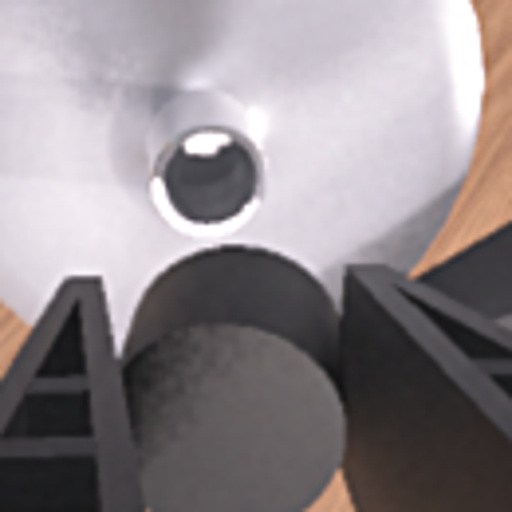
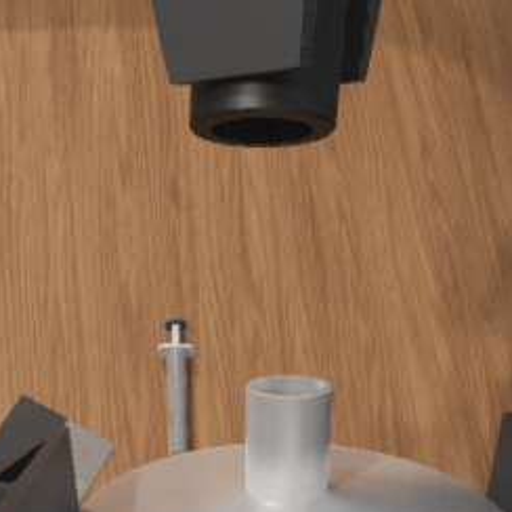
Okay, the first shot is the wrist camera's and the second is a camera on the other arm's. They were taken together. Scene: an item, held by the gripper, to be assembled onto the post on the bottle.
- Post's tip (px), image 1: (209, 181)
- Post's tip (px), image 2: (289, 384)
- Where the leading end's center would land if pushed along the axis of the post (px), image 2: (259, 382)
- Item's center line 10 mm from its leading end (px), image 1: (225, 403)
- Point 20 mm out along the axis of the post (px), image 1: (226, 257)
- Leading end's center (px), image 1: (234, 343)
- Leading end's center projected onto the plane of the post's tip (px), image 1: (209, 222)
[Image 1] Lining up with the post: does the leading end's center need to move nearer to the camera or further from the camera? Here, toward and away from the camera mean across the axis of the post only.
Nearer
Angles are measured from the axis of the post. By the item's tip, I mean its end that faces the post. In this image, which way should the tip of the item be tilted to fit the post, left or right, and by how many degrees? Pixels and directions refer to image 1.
Left, 8 degrees
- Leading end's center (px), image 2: (261, 131)
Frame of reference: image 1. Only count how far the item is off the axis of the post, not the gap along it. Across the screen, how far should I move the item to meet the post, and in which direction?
0.8 mm to the right
